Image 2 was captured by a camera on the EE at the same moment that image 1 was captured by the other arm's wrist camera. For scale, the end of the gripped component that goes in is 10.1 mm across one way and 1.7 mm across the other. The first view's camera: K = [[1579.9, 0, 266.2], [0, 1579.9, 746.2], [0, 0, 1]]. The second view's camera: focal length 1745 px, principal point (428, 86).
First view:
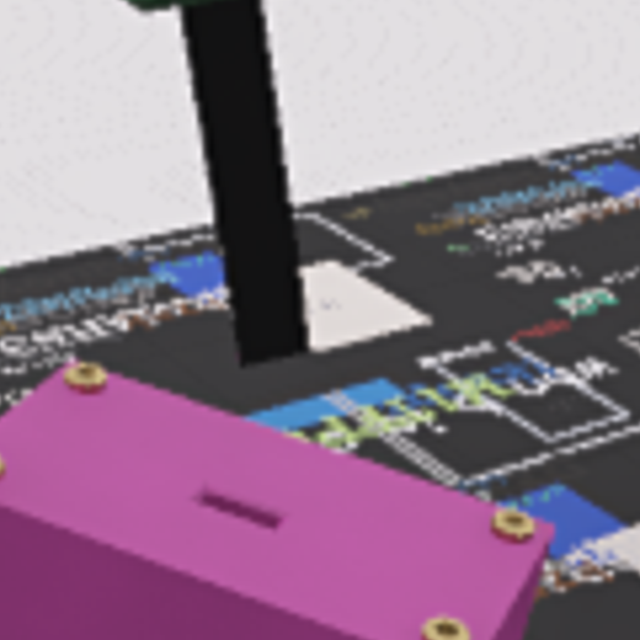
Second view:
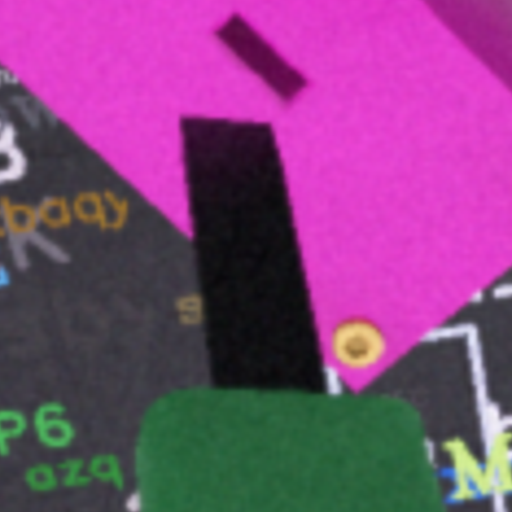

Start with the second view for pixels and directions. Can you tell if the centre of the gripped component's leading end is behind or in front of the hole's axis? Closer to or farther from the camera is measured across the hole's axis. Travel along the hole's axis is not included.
In front

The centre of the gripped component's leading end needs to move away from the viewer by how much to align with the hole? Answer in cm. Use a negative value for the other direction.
0.18

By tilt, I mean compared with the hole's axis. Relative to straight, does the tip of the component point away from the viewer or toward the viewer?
toward

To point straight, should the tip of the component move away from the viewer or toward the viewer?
away

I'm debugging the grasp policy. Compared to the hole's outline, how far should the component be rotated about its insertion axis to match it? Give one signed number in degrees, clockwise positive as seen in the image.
34.1°

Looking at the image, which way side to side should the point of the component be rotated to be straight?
Right

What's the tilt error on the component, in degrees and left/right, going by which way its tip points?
15.4° left
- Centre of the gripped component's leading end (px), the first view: (275, 358)
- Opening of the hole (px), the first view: (240, 506)
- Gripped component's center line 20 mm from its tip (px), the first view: (252, 209)
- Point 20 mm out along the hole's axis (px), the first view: (257, 384)
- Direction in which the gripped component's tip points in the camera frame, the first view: [0.15, 0.81, 0.56]
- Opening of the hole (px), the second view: (260, 60)
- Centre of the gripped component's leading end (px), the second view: (225, 122)
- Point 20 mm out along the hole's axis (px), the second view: (241, 123)
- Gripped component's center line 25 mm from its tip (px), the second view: (251, 271)
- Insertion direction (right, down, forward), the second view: [0.02, -0.36, 0.93]
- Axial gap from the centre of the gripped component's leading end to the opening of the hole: 2.50 cm
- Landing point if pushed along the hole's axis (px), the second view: (251, 43)
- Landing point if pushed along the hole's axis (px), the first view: (252, 514)

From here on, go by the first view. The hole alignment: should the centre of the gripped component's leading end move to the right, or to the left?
Left

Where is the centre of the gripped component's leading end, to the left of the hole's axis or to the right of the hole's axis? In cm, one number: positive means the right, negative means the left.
0.19

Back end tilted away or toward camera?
away

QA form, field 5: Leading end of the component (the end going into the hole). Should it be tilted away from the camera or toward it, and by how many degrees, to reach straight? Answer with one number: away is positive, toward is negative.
6.1°

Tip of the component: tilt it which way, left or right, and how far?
16.6° to the left

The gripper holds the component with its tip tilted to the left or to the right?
The tip is tilted to the right.
